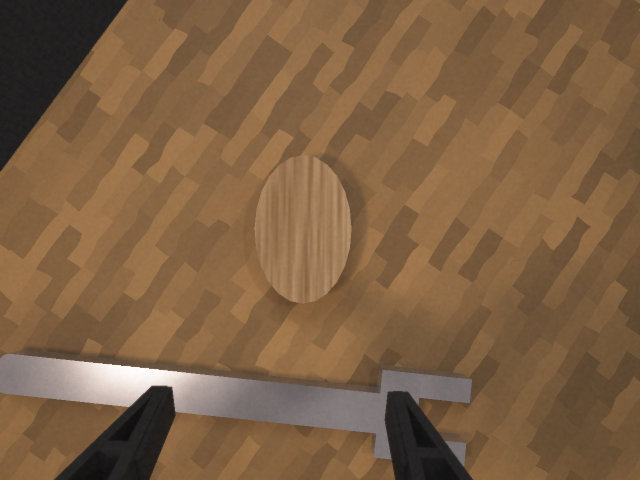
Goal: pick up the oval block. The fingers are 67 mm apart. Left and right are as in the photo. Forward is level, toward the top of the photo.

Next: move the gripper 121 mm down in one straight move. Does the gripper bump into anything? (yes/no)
no
